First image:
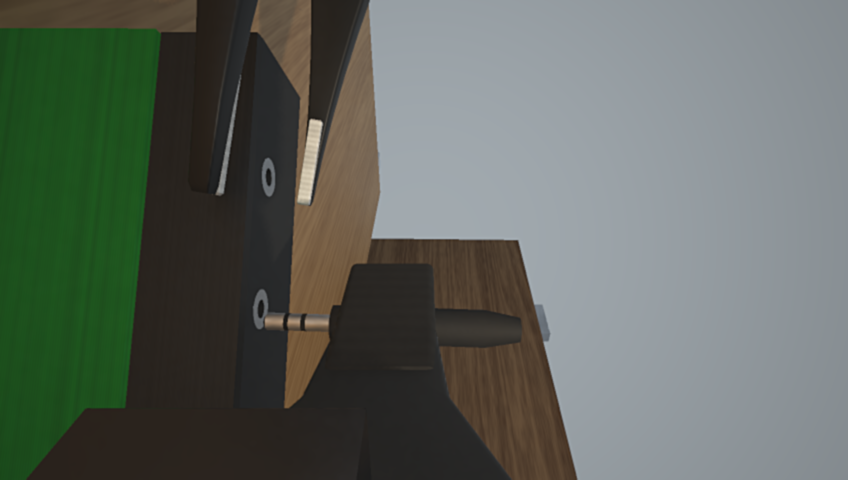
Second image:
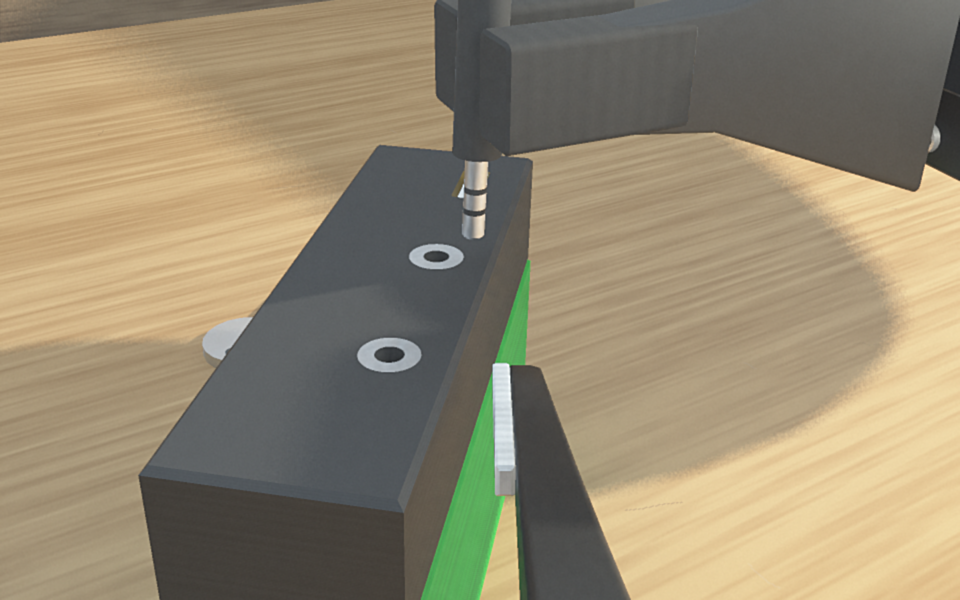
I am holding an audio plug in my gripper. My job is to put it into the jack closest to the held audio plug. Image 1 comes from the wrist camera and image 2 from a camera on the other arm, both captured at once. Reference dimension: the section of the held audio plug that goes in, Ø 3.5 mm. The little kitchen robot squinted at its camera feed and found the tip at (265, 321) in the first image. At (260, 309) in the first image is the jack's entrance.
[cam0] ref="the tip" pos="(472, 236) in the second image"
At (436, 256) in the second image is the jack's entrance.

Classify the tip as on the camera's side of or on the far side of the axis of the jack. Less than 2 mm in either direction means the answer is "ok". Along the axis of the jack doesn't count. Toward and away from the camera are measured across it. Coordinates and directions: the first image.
Camera's side
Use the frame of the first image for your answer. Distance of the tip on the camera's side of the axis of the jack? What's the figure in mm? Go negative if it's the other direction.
5.3
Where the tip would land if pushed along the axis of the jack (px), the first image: (250, 320)
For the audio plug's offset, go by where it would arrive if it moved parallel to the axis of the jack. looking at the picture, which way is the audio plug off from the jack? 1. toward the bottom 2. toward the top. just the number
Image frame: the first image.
1
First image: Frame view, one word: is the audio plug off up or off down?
down
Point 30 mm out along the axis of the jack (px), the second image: (436, 72)
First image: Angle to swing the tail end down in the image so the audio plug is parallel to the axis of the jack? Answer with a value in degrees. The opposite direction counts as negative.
-1
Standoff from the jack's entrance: 3.0 mm
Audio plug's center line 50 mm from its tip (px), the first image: (510, 329)
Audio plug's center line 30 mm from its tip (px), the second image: (482, 48)
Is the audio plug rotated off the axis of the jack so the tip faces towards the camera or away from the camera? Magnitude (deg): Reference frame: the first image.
Away, 1°
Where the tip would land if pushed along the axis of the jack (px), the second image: (472, 253)
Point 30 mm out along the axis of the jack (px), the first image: (398, 310)
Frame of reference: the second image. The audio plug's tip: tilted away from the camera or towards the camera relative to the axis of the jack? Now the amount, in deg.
Towards, 1°
